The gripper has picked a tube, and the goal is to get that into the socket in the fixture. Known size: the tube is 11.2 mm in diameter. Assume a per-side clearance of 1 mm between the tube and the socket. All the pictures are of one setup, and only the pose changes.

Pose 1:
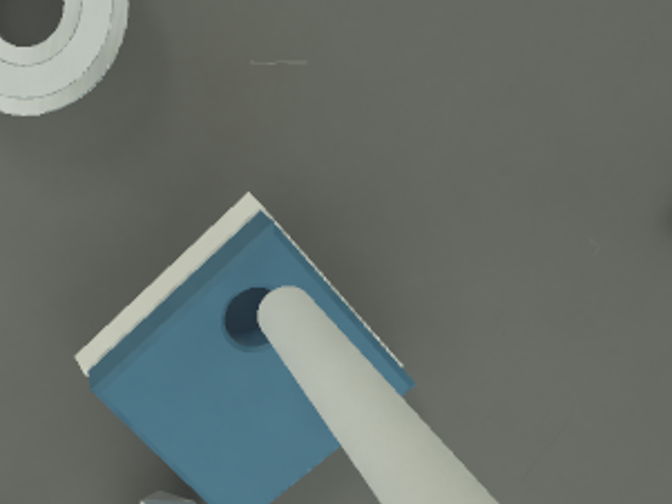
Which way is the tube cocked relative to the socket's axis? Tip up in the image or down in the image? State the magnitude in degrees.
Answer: 0°
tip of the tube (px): (285, 313)

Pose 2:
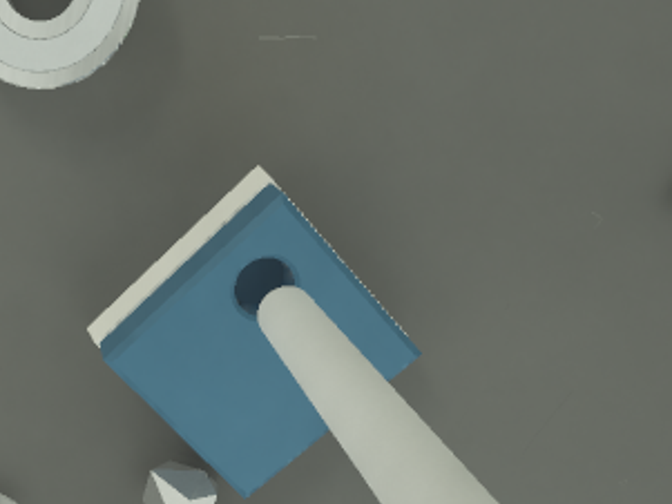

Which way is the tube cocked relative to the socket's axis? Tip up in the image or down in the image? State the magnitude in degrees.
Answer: 0°
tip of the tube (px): (285, 313)

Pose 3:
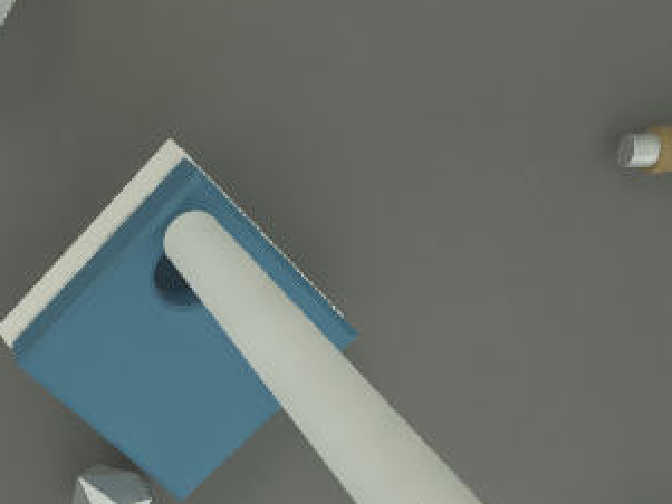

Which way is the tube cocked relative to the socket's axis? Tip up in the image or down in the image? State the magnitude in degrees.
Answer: up, 6°
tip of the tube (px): (192, 239)
